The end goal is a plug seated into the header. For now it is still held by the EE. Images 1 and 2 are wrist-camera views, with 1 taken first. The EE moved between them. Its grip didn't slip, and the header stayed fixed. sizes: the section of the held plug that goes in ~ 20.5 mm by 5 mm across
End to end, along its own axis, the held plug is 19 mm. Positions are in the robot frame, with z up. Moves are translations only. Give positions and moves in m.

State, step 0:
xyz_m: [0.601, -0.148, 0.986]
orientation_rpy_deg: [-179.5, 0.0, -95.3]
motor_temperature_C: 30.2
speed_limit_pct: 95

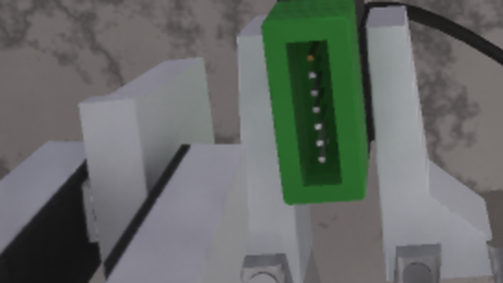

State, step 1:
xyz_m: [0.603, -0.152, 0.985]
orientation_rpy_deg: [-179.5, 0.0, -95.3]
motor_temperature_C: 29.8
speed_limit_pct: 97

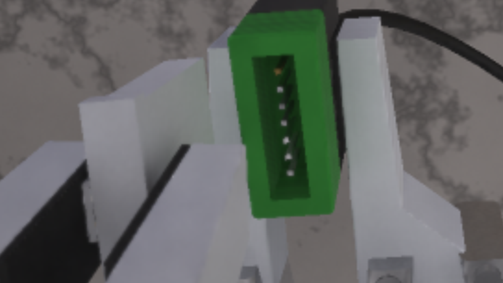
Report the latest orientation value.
[-179.5, 0.0, -95.3]
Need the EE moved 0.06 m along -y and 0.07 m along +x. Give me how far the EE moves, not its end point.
[0.070, -0.060, 0.000]
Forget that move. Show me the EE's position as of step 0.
[0.601, -0.148, 0.986]
